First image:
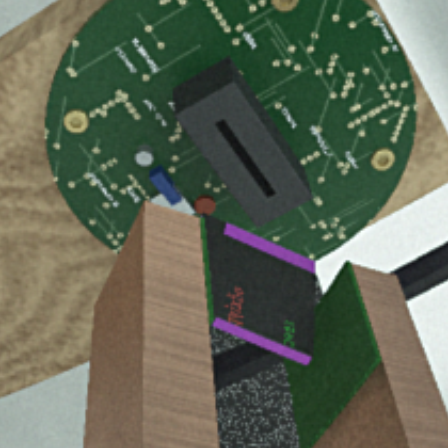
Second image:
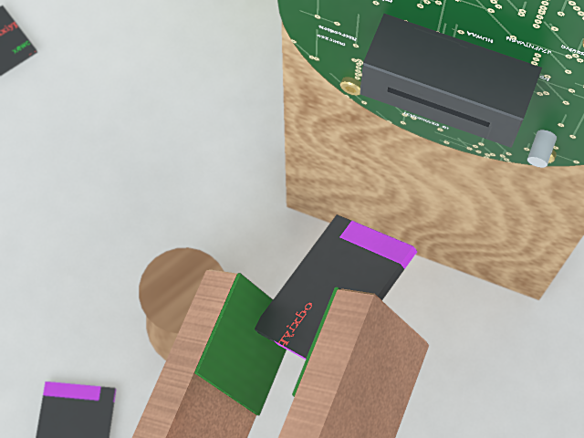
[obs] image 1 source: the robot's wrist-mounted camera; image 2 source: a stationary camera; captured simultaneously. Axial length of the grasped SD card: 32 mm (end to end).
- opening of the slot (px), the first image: [246, 160]
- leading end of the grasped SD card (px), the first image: [257, 241]
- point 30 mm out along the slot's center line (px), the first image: [260, 240]
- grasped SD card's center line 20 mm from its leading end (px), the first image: [248, 294]
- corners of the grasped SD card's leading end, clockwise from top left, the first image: [203, 211], [315, 261], [310, 269], [198, 220]
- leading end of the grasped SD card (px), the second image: [376, 232]
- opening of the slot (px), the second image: [438, 107]
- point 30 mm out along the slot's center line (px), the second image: [392, 223]
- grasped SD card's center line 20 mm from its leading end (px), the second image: [322, 305]
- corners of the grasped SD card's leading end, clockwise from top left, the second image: [336, 213], [413, 245], [417, 251], [341, 219]
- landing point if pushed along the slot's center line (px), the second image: [427, 102]
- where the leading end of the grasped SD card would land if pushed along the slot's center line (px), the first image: [242, 150]
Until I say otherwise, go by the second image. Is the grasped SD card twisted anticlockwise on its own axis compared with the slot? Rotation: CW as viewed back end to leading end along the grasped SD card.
yes
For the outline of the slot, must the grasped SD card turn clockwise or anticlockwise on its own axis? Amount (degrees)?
35° clockwise
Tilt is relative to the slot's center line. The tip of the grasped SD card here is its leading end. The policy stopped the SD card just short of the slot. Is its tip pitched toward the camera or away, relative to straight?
Its tip is pitched toward the camera.
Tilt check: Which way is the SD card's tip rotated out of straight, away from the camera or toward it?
The tip is rotated 4° toward the camera.
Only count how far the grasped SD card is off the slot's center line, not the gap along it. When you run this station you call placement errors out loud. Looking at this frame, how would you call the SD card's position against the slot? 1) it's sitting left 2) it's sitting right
1
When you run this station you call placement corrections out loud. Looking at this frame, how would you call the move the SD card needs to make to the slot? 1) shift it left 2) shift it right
2
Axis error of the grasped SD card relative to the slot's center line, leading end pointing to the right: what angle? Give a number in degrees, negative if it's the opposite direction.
14
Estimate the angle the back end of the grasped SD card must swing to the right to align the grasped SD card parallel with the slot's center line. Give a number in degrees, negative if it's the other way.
14
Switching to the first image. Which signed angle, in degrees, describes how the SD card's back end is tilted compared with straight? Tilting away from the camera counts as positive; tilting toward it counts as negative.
-12°
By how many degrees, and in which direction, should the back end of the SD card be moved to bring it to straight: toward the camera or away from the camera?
12°, away from the camera
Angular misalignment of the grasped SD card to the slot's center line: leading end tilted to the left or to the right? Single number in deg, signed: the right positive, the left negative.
8
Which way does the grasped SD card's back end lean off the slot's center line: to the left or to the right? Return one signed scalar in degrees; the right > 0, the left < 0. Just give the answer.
-8
